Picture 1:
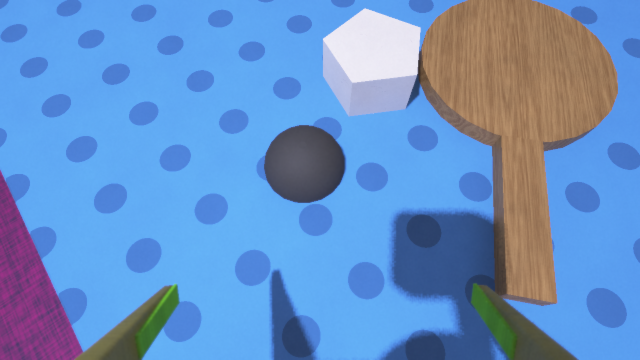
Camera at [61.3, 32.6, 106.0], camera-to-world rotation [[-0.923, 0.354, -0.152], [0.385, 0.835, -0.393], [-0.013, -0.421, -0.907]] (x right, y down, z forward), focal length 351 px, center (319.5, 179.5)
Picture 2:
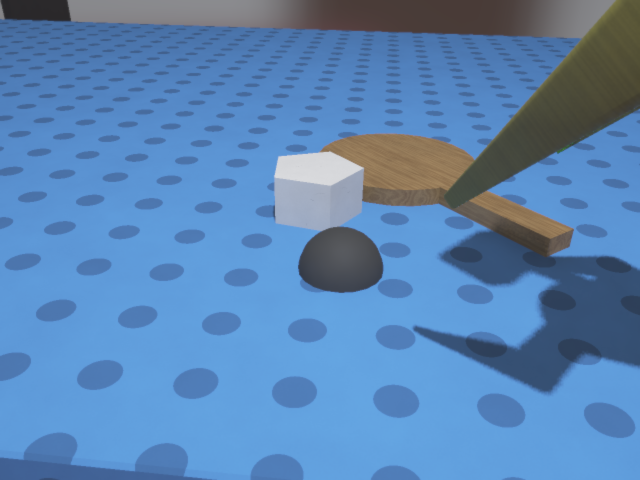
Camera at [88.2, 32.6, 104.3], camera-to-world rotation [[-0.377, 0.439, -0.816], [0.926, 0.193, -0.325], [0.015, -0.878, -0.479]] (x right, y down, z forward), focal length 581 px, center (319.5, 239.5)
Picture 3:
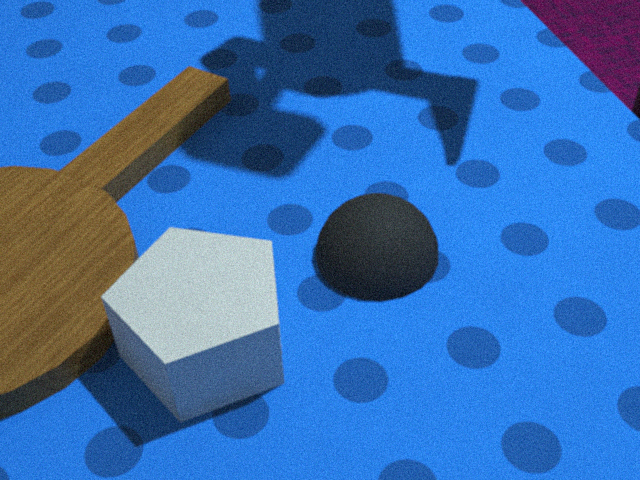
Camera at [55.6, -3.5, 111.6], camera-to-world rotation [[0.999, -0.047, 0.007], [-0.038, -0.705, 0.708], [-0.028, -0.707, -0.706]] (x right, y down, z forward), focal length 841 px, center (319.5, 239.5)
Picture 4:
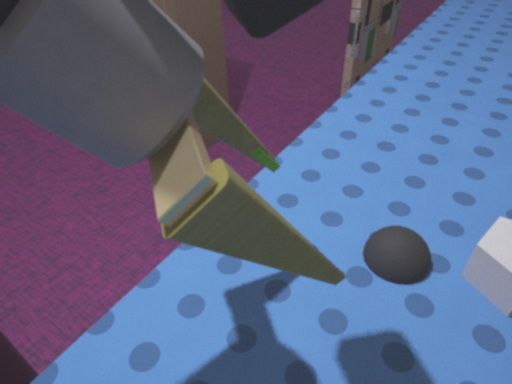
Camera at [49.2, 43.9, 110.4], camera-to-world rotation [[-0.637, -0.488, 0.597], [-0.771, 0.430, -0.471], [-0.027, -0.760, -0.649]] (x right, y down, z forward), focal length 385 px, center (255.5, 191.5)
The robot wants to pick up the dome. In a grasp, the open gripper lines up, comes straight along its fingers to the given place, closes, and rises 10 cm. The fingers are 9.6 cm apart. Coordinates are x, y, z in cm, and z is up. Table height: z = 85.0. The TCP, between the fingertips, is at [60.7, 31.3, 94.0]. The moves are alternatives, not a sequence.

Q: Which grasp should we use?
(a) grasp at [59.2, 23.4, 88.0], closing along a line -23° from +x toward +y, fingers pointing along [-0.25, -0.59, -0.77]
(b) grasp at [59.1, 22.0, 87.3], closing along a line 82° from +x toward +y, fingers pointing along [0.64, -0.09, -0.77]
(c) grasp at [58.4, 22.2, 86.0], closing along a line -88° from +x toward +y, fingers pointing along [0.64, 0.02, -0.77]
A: (c)
